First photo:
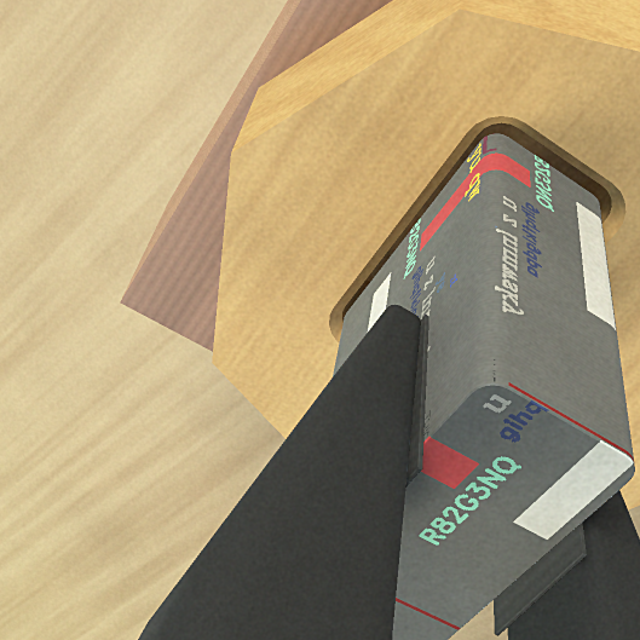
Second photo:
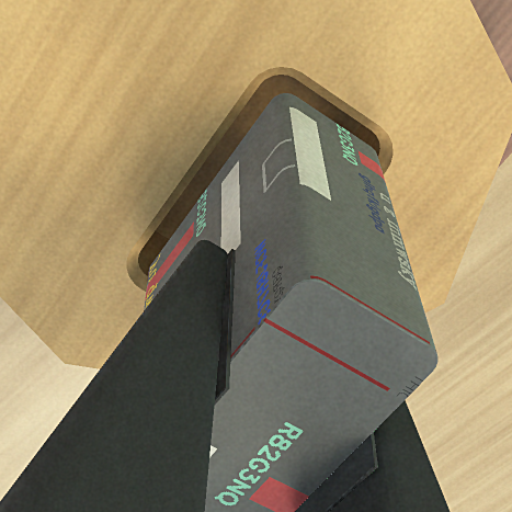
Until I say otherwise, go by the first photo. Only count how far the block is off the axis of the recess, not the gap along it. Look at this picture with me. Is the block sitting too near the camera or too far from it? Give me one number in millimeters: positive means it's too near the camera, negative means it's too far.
+1 mm
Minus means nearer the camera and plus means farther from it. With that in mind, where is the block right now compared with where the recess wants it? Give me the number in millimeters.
-1 mm
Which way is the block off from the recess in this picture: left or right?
left
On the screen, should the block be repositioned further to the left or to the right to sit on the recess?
It should be repositioned further to the right.
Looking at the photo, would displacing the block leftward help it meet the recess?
No
